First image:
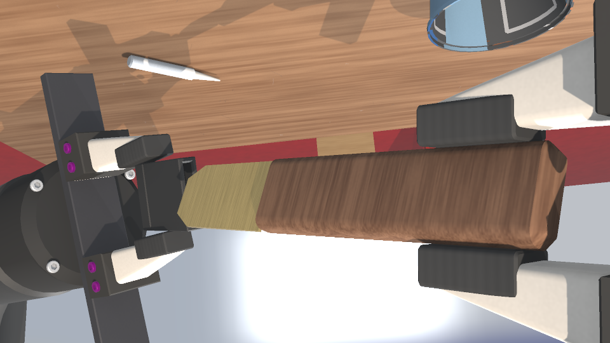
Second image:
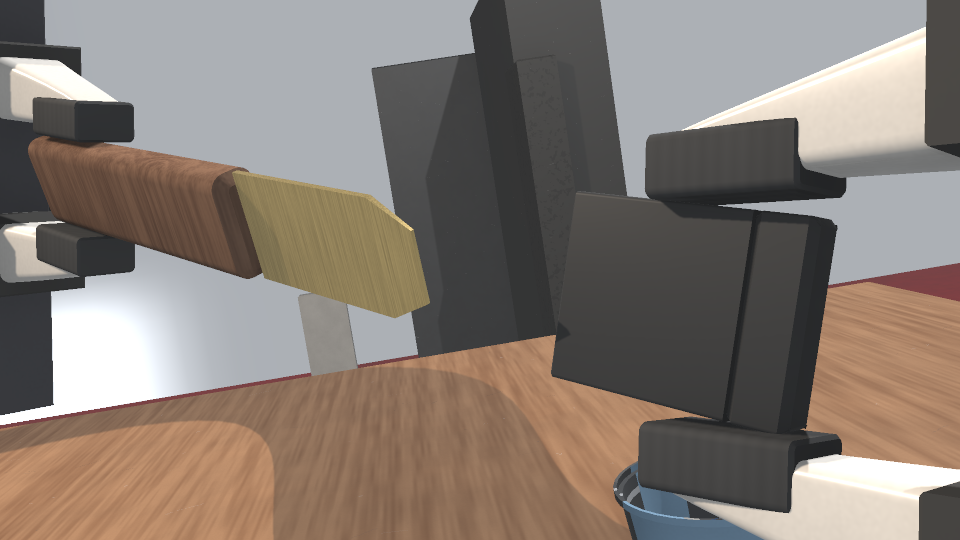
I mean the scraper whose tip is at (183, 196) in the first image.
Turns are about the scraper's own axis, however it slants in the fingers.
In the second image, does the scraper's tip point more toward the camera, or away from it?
Toward
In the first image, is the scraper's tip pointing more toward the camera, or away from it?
Away
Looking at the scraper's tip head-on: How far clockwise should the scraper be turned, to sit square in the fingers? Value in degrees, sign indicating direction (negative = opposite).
20
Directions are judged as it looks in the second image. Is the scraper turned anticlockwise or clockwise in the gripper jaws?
Anticlockwise
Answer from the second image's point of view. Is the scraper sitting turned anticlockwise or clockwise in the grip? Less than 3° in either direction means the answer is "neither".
Anticlockwise
